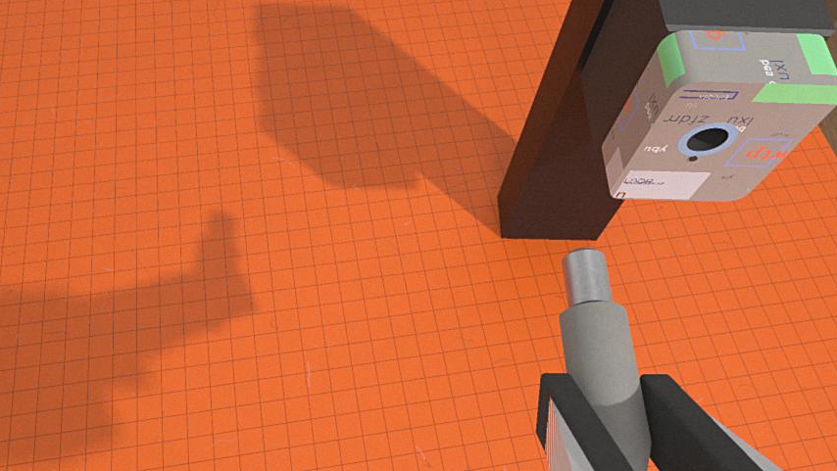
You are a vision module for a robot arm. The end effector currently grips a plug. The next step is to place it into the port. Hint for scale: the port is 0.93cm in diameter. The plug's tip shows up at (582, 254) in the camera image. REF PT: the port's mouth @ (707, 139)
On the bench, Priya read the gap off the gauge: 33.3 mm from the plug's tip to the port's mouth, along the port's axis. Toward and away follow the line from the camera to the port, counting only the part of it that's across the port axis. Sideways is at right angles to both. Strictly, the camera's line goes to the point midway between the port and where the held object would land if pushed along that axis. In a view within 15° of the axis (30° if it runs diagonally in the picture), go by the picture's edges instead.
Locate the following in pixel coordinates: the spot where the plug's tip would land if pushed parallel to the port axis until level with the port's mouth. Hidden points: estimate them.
(562, 129)
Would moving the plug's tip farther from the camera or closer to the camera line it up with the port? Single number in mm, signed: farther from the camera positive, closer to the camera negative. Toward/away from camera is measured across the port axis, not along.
19
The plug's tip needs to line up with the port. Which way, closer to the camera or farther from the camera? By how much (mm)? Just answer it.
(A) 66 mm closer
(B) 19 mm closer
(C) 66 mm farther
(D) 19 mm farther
D
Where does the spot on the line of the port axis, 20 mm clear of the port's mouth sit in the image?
(727, 211)
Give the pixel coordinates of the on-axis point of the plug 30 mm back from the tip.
(604, 392)
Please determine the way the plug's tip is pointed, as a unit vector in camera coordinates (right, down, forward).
[0.01, -0.88, 0.47]
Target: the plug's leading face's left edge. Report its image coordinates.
(567, 257)
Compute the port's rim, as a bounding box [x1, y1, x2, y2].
[686, 127, 728, 151]
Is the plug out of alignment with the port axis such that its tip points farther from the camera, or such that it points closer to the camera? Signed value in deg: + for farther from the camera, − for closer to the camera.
1
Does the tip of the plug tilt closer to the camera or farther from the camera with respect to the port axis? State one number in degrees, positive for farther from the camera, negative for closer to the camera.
1
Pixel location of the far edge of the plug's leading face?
(584, 260)
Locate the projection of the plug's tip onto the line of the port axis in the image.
(741, 263)
